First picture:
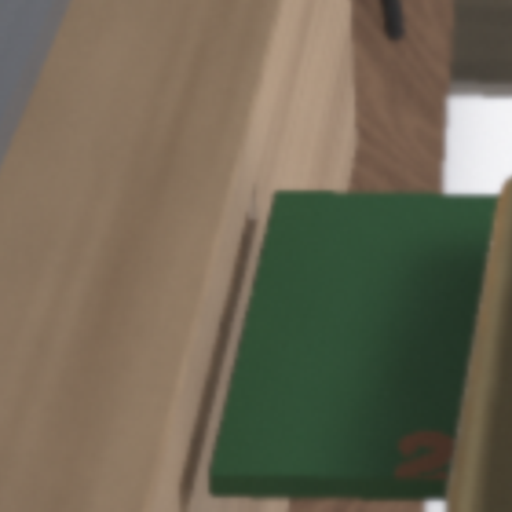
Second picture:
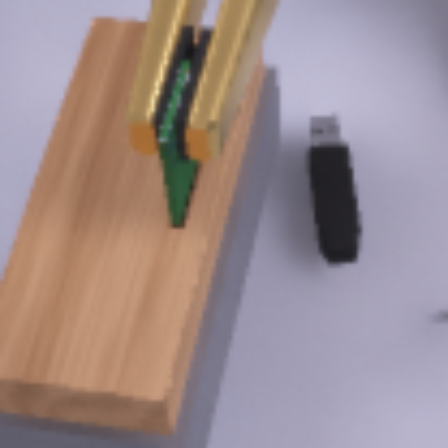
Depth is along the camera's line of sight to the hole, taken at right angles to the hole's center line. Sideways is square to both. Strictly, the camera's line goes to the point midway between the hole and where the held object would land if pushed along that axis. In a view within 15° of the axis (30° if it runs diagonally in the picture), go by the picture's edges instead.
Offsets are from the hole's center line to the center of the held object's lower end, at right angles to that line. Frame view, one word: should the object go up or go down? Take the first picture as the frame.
down

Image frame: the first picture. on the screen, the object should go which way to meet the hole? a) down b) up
a
